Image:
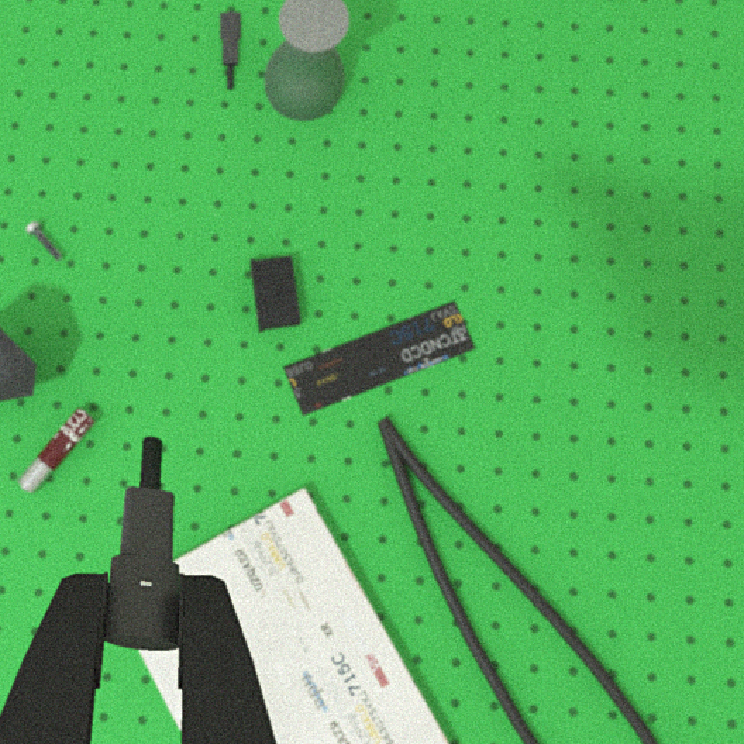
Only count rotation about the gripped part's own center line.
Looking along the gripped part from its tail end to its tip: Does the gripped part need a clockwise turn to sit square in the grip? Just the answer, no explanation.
no
